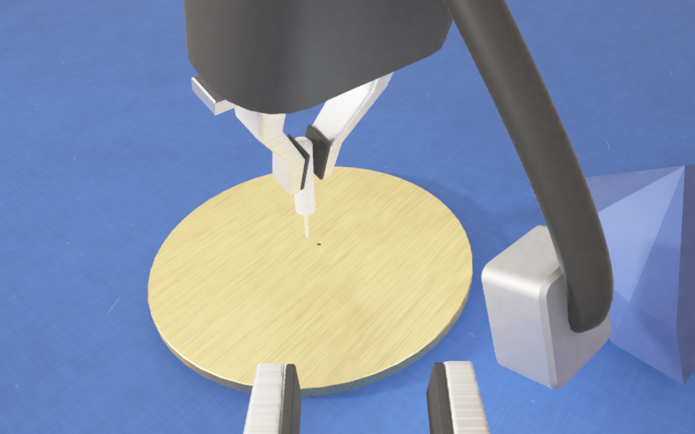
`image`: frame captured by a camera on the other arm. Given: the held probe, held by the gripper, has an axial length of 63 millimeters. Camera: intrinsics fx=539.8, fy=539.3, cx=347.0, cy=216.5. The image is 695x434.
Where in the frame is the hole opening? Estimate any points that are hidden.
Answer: (319, 243)
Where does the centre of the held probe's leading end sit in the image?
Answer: (307, 238)
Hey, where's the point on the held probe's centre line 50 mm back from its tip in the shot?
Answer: (302, 163)
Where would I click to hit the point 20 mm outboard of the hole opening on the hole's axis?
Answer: (315, 214)
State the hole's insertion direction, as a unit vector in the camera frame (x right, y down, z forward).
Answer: [0.06, 0.79, 0.61]
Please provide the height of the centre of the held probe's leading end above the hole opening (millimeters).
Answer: 7 mm
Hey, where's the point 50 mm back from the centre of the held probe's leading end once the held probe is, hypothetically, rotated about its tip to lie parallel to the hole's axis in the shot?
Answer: (296, 158)
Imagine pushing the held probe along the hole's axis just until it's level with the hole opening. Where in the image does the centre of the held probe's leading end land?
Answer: (308, 247)
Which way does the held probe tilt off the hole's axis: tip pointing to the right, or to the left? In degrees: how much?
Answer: Left, 3°
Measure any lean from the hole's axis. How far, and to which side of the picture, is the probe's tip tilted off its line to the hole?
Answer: 3° to the left
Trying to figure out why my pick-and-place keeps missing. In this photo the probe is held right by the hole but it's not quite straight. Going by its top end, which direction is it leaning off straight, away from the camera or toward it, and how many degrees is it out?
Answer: Toward the camera, 6°
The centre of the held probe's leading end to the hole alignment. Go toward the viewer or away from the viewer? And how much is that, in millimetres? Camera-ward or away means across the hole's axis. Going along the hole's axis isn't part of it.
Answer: Away, 2 mm
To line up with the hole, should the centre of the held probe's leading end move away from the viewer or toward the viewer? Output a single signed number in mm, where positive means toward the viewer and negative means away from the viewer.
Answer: -2
